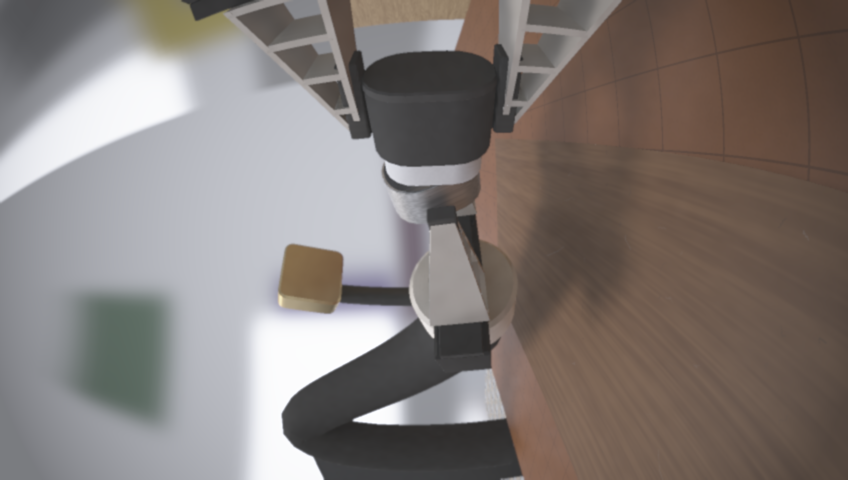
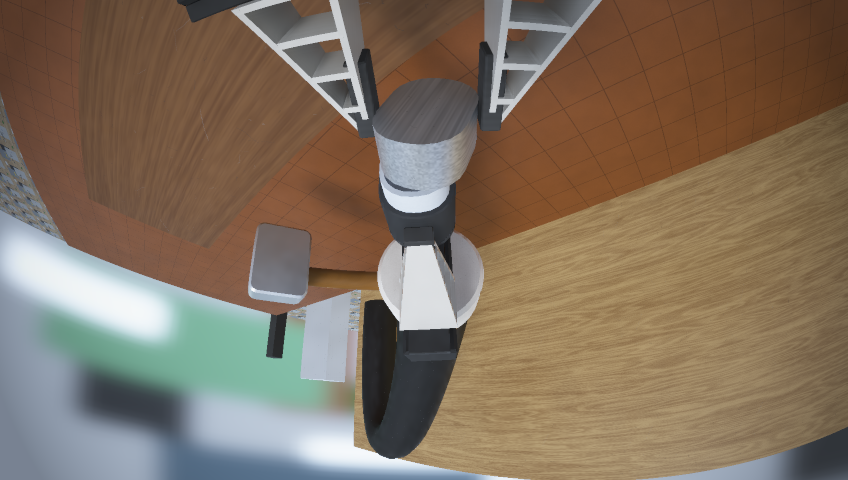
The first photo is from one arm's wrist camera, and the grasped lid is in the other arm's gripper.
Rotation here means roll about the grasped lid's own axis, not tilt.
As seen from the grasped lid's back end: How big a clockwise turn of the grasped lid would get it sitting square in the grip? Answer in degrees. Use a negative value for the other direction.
-22

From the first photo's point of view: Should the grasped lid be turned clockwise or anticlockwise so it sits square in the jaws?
Clockwise

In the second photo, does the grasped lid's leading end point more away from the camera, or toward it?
Away
